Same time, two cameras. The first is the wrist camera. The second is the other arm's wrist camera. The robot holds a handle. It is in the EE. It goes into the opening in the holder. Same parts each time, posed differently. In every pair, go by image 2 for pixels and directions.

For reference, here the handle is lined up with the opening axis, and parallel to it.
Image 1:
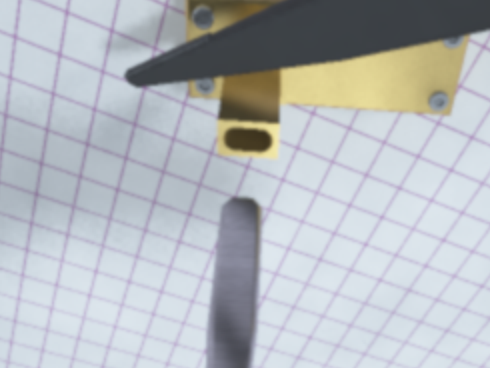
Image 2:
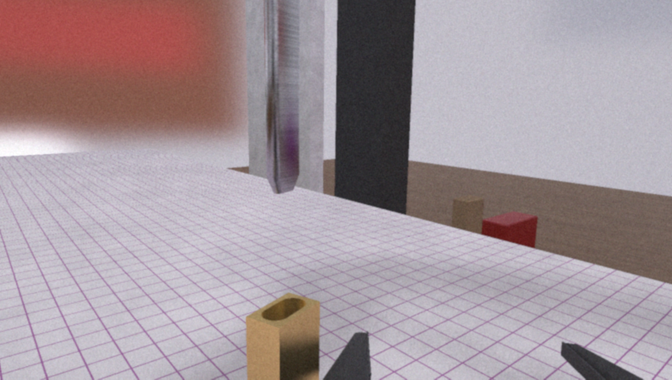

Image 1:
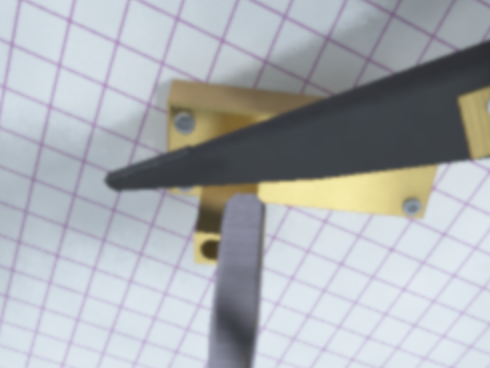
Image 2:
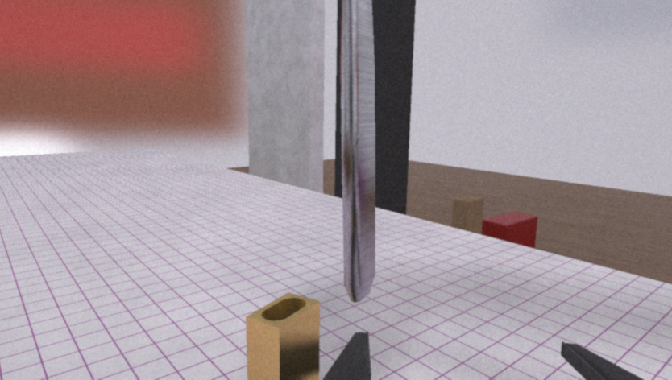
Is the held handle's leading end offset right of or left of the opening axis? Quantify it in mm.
right, 17.1 mm

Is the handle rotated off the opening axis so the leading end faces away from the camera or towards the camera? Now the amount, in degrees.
towards, 2°

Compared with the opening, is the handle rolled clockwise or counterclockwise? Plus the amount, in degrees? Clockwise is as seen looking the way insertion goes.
counterclockwise, 3°

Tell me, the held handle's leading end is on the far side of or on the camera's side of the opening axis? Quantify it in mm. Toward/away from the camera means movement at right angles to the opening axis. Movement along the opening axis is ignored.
camera's side, 17.2 mm
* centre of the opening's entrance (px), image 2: (284,308)
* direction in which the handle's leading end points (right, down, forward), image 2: [0.02, 0.99, 0.15]
